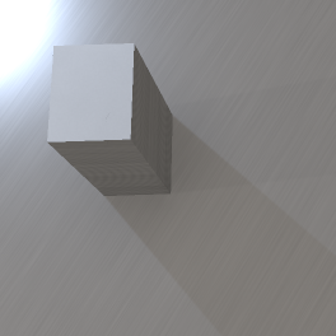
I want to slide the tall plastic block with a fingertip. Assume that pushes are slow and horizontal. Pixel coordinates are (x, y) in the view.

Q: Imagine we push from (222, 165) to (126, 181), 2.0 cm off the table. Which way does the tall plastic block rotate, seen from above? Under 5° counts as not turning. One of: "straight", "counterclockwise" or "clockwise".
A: clockwise
